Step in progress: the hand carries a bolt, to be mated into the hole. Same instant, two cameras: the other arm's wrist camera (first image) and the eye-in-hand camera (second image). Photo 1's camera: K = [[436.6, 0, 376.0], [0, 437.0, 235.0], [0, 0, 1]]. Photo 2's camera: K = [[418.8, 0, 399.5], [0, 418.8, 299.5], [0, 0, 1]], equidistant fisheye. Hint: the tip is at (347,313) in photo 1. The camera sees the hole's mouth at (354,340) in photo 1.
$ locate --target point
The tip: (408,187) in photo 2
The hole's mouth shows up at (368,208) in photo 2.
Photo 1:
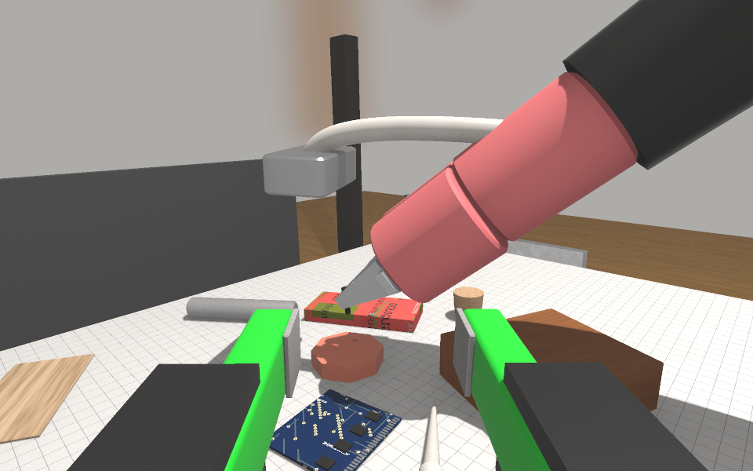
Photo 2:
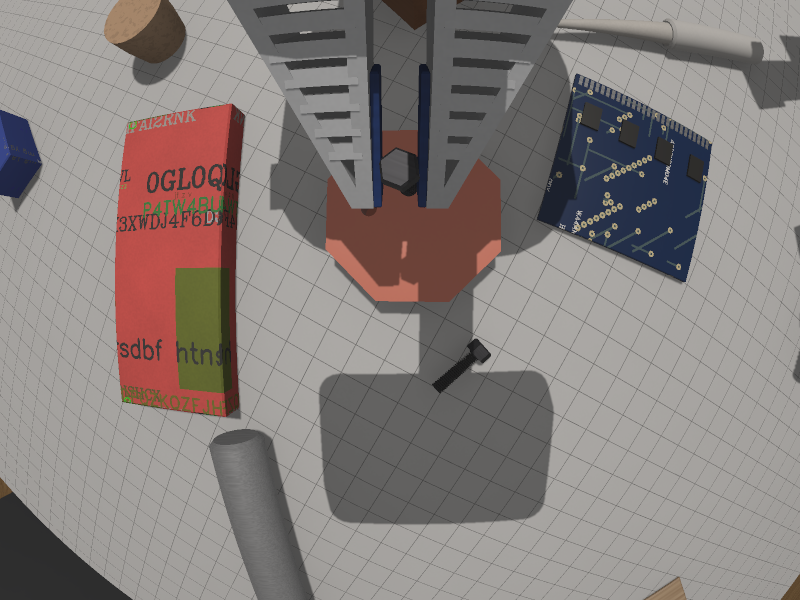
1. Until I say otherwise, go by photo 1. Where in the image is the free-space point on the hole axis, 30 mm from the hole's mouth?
(353,302)

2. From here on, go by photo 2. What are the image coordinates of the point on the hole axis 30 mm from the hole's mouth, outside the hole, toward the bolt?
(350,183)

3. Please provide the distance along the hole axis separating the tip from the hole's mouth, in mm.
26.4

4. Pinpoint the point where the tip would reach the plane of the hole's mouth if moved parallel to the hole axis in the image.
(412,208)

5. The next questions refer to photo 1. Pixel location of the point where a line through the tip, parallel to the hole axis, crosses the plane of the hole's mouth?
(349,348)

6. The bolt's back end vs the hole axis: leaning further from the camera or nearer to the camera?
Further

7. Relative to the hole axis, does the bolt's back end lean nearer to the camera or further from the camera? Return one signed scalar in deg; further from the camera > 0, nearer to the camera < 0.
4

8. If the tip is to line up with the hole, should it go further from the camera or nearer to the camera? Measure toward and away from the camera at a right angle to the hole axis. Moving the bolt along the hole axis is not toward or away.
Further

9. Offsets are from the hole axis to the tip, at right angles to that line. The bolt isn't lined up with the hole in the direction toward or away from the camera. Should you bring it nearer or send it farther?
Farther

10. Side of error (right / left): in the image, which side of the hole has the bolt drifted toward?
Left

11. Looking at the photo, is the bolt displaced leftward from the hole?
Yes

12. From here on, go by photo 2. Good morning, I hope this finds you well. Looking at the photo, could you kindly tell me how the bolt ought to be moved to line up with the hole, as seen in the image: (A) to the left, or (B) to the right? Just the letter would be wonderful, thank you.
A
